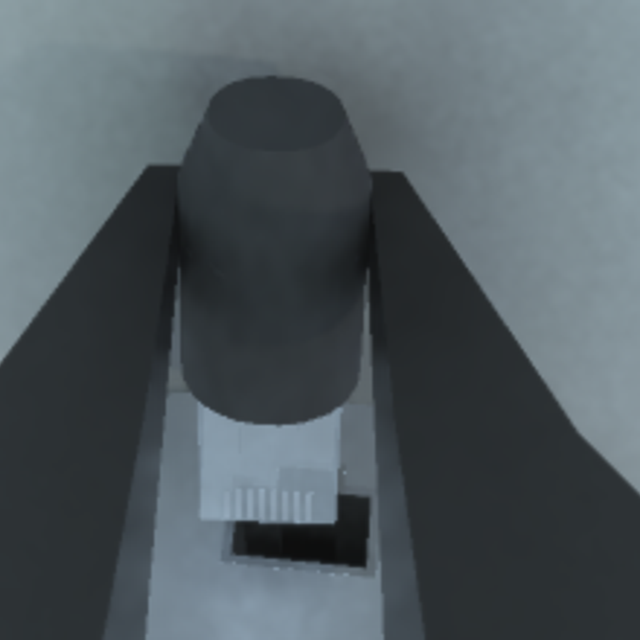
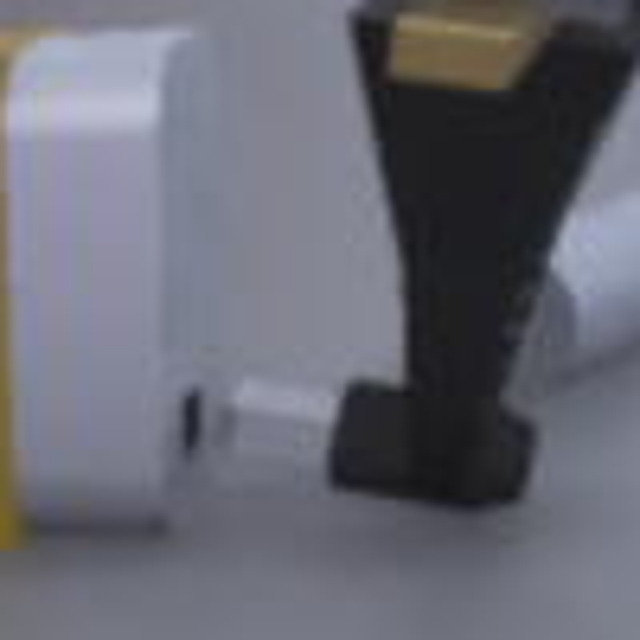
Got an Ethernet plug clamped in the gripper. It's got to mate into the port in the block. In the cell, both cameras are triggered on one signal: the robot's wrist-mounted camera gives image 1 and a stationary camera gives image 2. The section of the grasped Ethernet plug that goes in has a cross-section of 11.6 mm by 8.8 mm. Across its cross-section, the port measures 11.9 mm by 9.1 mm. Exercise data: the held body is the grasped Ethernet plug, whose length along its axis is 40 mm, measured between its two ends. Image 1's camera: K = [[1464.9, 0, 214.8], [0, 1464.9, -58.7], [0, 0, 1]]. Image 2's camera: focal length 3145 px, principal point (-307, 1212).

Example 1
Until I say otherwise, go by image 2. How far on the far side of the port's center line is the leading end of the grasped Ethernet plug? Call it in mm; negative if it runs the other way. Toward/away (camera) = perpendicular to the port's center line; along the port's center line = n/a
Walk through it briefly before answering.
Image 2: tip at (229, 415), port at (191, 420)
Image 1: tip at (267, 492), port at (301, 525)
Let g be the gap along the axis, d the offset away from image 2's camera, and s the offset downward in image 2
s ≈ -0.6 mm
In image 2 it looks 5.1 mm out along the axis: 0.98 g + 0.2 d = 5.1
In image 1 it looks -2.9 mm across the axis (right is positive): -0.95 d + 0.32 s = -2.9
Solving: g = 4.6 mm, d = 2.9 mm
So: 2.9

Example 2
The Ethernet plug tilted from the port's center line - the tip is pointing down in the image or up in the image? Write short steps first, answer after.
Tip at (229, 415)
30 mm back along its center line: (451, 451)
If it were straight, that would be at (456, 412)
The difference has a component of 38.6 px down in the image
At about 7.83 px/mm, that's 38.6 / 7.83 = 4.9 mm
Its back end leans asin(4.9 / 30) = 9° that way, so its tip points up in the image
So: up

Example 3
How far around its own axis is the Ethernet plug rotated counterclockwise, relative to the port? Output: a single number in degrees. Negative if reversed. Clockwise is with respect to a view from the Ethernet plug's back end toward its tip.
6
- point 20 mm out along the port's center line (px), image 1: (296, 387)
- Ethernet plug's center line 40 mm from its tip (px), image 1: (276, 114)
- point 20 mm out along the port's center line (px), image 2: (341, 418)
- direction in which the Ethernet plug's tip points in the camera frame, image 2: [-0.93, -0.23, 0.29]
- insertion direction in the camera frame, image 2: [-0.94, -0.07, 0.34]
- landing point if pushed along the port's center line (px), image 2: (195, 415)
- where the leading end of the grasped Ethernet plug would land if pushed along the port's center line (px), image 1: (269, 522)

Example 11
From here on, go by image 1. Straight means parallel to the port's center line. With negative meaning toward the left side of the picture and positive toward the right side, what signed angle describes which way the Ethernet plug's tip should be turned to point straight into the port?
+3°

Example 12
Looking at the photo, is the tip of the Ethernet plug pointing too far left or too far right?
It's pointing too far left.

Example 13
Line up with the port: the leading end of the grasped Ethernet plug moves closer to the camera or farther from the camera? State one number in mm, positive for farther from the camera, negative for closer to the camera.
-0.4

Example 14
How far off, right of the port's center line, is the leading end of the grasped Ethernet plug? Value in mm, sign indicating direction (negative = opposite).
-2.9
